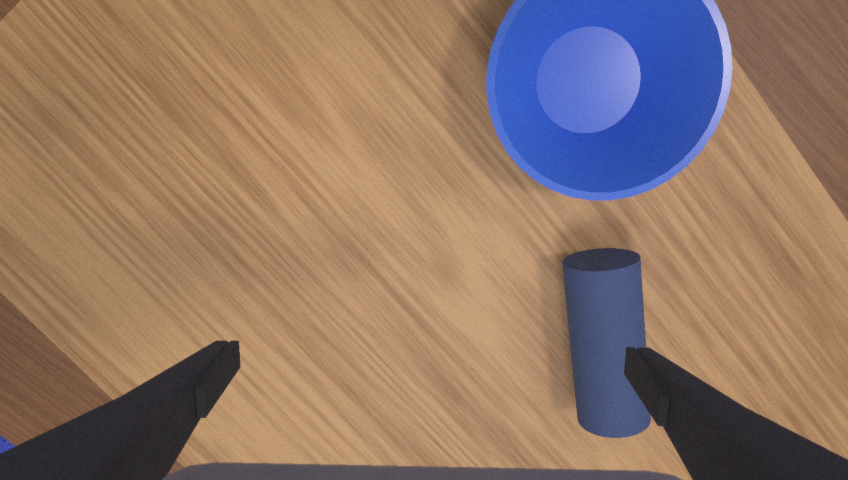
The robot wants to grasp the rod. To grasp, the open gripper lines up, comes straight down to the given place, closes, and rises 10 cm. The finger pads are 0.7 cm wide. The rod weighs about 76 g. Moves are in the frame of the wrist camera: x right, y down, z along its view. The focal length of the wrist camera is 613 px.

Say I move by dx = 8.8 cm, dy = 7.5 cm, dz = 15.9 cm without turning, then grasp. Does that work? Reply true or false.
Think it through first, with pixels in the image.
Open fingertips: [508, 444] and [696, 447]
Their height above the table: 2.3 cm
Way in: clear.
Between the pads: nothing. They close 0.7 cm to the side of it.
Answer: false
